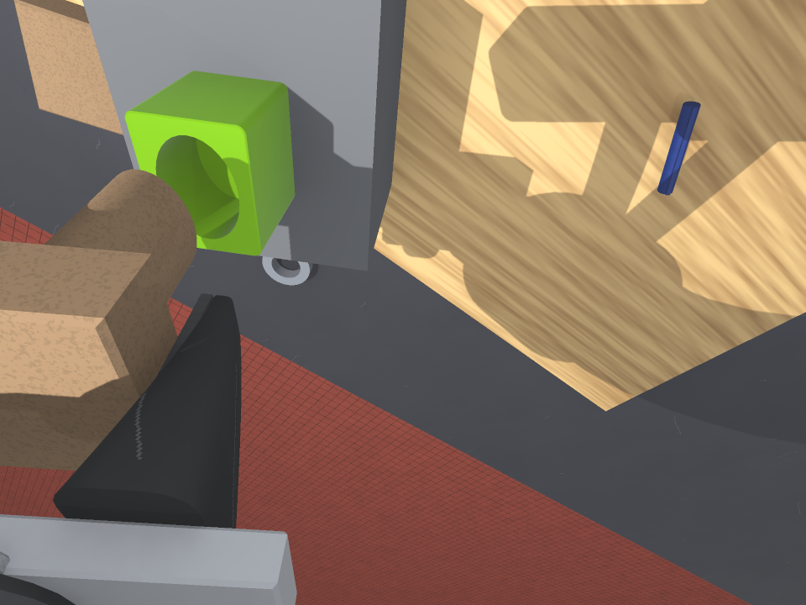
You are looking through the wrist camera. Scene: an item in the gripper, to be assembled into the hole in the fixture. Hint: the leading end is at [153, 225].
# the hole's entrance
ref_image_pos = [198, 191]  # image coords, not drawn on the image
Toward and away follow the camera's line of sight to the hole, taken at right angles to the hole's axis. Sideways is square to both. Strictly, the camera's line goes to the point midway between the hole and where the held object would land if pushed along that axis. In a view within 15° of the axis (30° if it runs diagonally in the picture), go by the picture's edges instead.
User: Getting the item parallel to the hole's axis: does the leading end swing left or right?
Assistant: Right
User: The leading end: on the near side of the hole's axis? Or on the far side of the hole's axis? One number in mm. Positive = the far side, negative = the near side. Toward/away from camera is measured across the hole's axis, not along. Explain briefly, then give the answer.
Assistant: Leading end at [153, 225], hole at [198, 191]
Gap along the axis ≈ 25.9 mm
Pushed straight in, it lands at [200, 176]
Its miss has a component of 12.3 px to the near side
Scale that way ≈ 2.77 px/mm
Offset = 12.3 / 2.77 = 4.4 mm
=> -4.4
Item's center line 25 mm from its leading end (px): [101, 292]
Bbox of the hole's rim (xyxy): [155, 135, 239, 239]
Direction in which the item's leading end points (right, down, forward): [0.02, -0.66, 0.75]
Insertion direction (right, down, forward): [0.11, -0.65, 0.75]
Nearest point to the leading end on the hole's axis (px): [152, 240]
